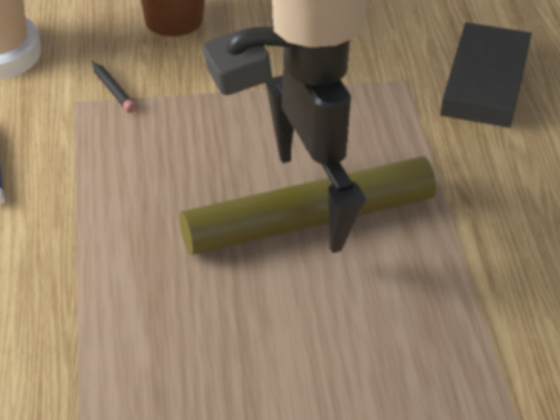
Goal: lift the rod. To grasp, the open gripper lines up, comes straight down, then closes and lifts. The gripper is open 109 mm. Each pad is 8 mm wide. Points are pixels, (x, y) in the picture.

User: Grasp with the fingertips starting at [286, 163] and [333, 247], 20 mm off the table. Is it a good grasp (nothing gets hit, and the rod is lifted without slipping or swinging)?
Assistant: Yes
